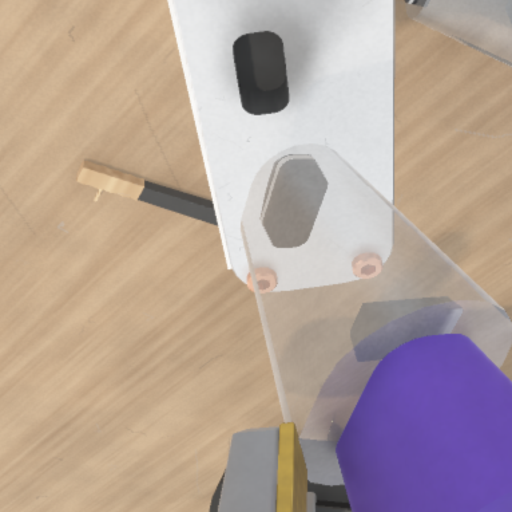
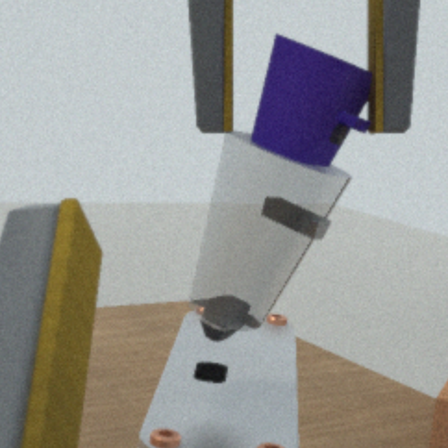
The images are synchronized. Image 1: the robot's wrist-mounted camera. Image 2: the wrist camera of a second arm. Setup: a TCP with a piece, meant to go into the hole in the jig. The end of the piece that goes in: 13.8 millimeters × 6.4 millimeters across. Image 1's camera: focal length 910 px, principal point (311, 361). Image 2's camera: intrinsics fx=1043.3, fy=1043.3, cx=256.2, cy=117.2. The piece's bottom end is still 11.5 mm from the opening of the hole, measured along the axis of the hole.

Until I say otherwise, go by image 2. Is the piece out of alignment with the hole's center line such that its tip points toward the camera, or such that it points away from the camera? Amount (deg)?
Away, 0.2 degrees
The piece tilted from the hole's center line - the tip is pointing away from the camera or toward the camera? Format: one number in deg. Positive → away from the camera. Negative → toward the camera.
+0.2
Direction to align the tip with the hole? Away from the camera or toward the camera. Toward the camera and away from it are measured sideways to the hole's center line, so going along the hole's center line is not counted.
Away
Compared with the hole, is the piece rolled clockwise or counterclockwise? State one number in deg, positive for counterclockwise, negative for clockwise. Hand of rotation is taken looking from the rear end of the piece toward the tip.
-22.0
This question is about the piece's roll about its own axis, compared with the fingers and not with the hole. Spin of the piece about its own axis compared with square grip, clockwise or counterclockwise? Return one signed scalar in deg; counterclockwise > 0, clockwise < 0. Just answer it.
-26.1
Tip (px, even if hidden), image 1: (279, 176)
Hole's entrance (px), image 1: (261, 75)
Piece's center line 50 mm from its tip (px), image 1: (417, 429)
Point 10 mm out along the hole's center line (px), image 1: (267, 117)
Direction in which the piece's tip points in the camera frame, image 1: [-0.37, -0.75, 0.56]
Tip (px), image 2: (216, 337)
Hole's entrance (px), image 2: (211, 372)
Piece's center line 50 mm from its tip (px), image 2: (298, 135)
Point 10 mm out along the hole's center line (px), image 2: (216, 331)
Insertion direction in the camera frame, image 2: [-0.13, 0.99, 0.07]
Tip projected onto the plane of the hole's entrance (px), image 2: (209, 386)
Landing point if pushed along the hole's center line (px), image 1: (272, 127)
